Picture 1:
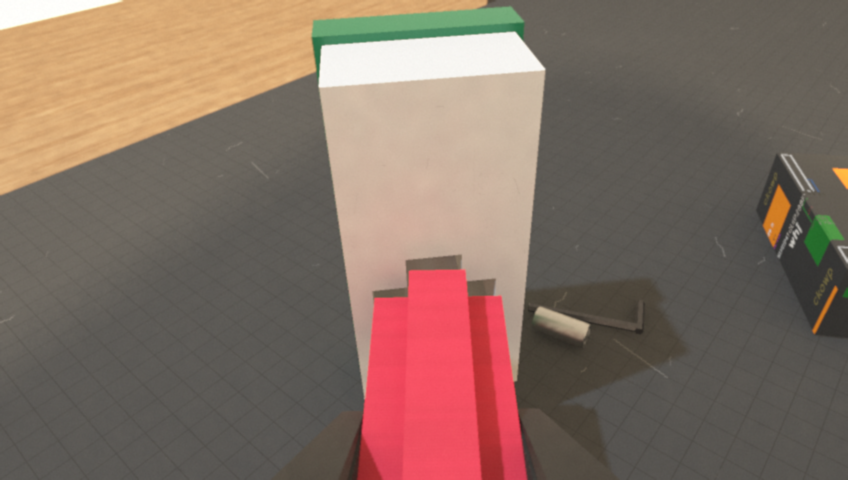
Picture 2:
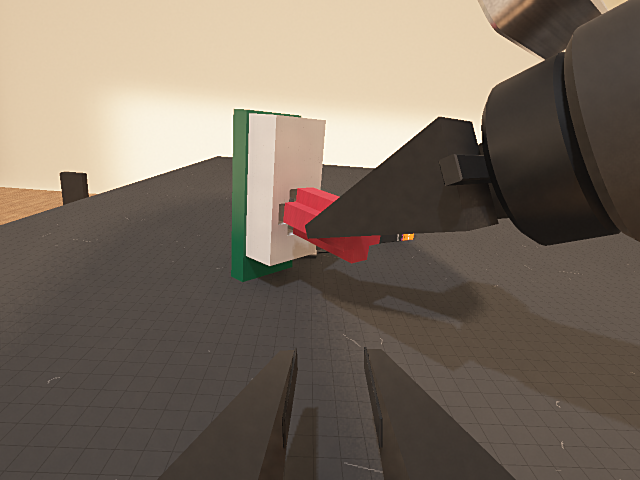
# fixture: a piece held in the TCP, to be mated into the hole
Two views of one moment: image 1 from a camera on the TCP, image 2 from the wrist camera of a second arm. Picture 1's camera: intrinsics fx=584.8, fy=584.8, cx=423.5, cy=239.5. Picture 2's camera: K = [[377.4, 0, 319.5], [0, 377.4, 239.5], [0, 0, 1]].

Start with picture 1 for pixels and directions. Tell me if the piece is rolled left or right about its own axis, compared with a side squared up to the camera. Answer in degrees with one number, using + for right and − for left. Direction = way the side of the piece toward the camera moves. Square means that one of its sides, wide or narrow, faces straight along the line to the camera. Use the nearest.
0
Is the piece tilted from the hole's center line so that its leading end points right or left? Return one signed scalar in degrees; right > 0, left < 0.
7
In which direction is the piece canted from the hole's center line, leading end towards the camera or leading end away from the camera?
towards
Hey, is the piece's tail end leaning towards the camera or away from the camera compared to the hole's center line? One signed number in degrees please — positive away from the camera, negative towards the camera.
3
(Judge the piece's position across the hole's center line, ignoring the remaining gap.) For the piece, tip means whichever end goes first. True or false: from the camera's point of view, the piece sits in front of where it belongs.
True
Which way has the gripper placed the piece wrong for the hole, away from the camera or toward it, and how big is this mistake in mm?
Toward the camera, 2.1 mm.
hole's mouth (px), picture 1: (435, 304)
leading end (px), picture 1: (438, 315)
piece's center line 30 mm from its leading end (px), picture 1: (440, 429)
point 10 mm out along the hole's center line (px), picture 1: (440, 334)
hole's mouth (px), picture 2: (295, 211)
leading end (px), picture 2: (302, 210)
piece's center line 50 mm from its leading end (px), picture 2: (361, 235)
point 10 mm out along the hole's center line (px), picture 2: (307, 215)
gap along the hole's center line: 5.9 mm
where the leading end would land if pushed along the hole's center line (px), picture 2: (296, 208)
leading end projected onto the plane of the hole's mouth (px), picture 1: (435, 298)
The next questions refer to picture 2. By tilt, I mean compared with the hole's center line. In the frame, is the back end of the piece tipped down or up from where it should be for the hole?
down
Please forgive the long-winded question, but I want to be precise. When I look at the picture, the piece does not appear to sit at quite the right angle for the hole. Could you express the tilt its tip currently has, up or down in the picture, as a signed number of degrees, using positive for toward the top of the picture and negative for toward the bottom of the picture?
+5°
